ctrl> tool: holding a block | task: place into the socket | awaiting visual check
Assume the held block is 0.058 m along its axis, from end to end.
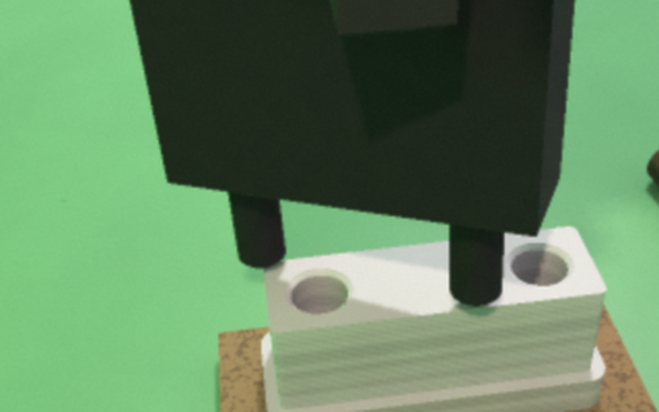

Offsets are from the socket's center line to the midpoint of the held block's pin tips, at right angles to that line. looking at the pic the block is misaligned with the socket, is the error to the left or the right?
to the left
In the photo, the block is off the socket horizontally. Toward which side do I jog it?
The right side
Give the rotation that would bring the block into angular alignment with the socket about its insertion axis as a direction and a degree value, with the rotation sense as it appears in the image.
anticlockwise 28 deg
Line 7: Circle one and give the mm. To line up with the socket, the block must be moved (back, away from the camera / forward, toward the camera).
Back, away from the camera, 1.3 mm
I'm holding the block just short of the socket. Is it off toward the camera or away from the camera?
It's off toward the camera.
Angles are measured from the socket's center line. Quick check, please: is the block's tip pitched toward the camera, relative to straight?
Yes
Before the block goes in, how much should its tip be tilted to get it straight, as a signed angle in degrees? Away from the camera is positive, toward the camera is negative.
+6°
